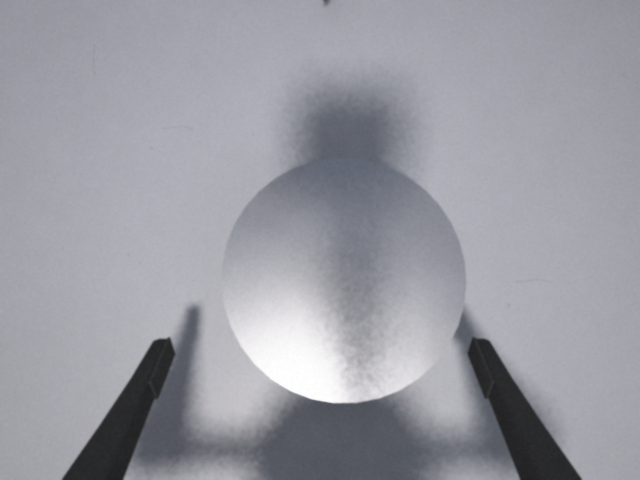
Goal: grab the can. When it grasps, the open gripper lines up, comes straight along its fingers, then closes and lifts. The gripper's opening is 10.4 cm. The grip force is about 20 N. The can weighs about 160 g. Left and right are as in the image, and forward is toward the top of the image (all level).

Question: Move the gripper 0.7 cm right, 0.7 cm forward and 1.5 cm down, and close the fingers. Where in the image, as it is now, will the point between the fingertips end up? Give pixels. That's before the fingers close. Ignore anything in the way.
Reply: (338, 323)

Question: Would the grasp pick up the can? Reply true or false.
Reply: true
